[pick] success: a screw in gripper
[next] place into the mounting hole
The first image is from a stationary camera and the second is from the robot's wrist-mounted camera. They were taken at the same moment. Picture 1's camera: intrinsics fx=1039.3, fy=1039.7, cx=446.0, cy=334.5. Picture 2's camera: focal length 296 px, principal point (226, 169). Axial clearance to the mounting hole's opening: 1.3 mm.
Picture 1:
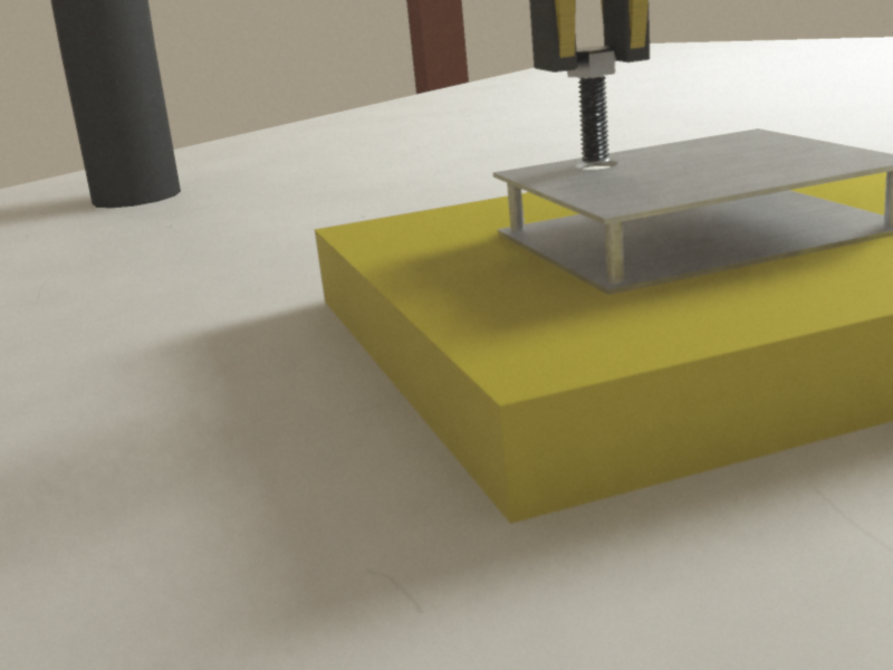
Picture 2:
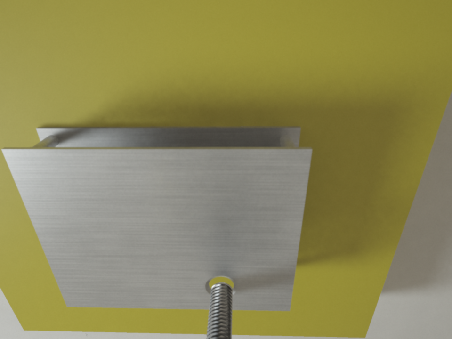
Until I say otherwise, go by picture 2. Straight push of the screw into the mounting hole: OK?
Yes. It's lined up and straight, so guide it straight in.
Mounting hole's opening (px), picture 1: (596, 164)
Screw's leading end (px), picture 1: (595, 161)
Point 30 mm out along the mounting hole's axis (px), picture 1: (592, 76)
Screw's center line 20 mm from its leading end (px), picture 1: (593, 102)
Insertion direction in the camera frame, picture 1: [0.10, 0.94, 0.34]
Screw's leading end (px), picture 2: (221, 289)
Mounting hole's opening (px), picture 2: (221, 287)
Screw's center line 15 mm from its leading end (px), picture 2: (220, 320)
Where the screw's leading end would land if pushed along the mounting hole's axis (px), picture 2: (222, 287)
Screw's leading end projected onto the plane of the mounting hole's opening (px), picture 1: (595, 164)
